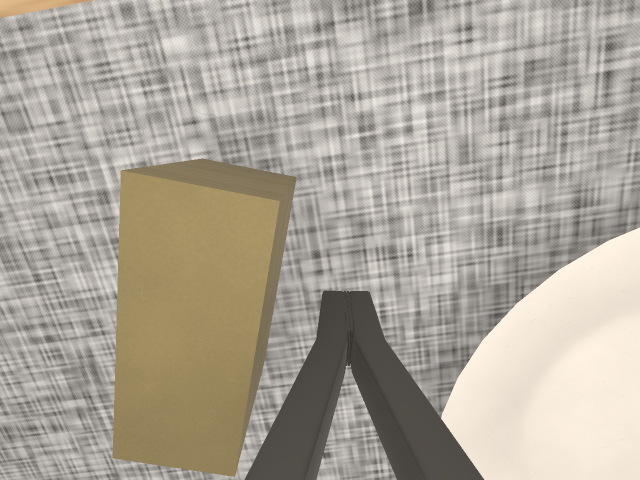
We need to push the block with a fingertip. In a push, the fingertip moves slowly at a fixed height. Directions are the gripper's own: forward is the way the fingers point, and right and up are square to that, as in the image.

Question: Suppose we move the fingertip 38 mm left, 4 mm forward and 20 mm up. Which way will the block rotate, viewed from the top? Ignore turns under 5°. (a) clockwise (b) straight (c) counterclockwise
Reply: c

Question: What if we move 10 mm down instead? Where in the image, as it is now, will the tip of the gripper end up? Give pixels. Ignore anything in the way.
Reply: (344, 327)

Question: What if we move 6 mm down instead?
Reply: (344, 319)

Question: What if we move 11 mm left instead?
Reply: (316, 307)

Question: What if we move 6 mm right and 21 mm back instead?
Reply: (368, 348)
